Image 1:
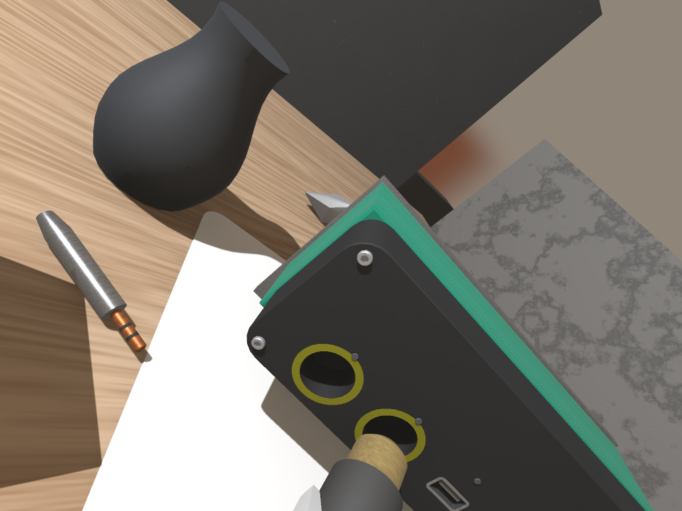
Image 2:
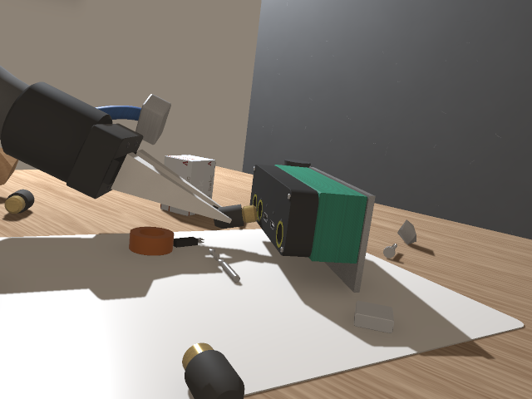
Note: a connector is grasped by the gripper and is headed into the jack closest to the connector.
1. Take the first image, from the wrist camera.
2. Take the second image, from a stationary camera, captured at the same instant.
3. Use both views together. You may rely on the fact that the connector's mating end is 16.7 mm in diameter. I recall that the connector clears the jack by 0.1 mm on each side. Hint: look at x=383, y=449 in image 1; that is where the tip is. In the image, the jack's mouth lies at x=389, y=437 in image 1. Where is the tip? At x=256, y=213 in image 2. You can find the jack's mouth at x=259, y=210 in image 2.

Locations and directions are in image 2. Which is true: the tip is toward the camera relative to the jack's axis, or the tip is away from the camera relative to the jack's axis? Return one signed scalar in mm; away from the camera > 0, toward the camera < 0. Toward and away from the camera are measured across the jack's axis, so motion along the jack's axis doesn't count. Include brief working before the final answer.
Image 2: tip at x=256, y=213, jack at x=259, y=210
Image 1: tip at x=383, y=449, jack at x=389, y=437
Let g be the gap along the axis, d the offset away from image 2's camera, and s the offset downward in image 2
s ≈ 2.8 mm
In image 2 it looks 2.7 mm out along the axis: 0.98 g + 0.21 d = 2.7
In image 1 it looks -1.6 mm across the axis (right is positive): -0.83 d - 0.56 s = -1.6
Solving: g = 2.7 mm, d = 0.0 mm
Answer: 0.0

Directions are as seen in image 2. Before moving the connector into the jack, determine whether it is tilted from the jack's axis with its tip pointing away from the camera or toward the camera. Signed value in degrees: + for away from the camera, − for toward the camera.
-12

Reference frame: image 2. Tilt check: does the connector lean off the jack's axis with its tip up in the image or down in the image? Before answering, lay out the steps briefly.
Tip at x=256, y=213
30 mm back along its center line: x=226, y=217
If it were straight, that would be at x=226, y=210
The difference has a component of 6.7 px down in the image
At about 1.04 px/mm, that's 6.7 / 1.04 = 6.4 mm
Its tail end leans asin(6.4 / 30) = 12° that way, so its tip points up in the image
Answer: up
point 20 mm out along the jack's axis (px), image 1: x=385, y=497
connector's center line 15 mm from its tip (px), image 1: x=364, y=492
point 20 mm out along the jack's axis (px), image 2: x=239, y=208
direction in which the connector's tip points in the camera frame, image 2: [0.99, -0.14, 0.02]
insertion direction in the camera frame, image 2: [0.97, 0.08, 0.22]
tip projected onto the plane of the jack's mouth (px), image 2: x=259, y=213
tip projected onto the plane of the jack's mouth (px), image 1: x=383, y=442
